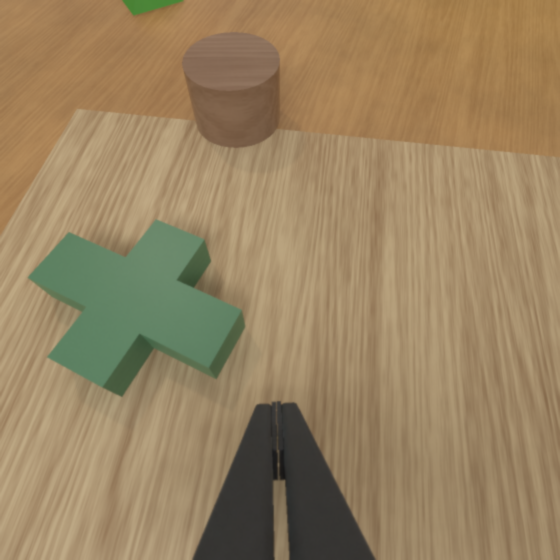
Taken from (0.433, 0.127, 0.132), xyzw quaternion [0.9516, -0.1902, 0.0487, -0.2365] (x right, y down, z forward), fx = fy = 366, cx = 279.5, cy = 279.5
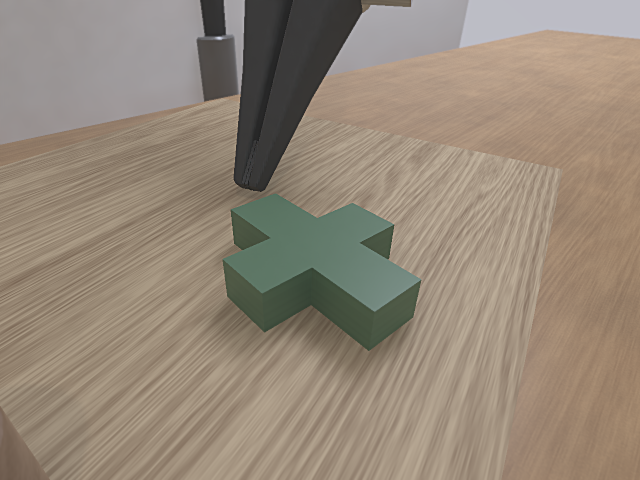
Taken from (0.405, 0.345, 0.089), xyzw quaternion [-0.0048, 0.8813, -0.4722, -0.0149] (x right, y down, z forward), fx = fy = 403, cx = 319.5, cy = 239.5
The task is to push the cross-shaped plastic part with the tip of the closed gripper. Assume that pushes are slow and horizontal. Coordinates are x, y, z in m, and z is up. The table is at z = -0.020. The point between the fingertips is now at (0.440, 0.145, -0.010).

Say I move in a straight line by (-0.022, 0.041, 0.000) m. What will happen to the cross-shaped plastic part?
It slides along with almost no turn.
